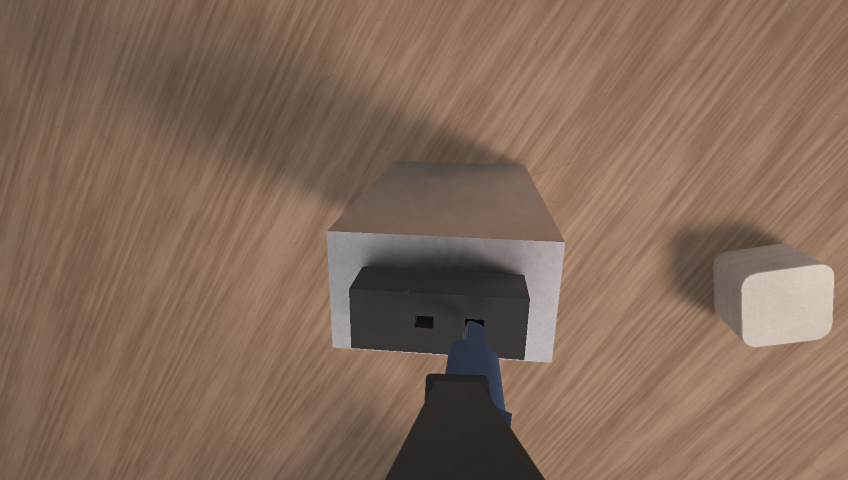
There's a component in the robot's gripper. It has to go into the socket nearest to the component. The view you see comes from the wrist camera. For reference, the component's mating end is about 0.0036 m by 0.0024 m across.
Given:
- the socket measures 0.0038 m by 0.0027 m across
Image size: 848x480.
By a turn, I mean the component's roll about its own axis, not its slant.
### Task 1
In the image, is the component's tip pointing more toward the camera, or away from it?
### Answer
away

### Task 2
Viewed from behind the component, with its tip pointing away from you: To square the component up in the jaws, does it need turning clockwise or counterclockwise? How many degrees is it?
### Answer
counterclockwise, 19°

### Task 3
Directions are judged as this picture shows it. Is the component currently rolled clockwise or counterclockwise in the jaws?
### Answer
clockwise
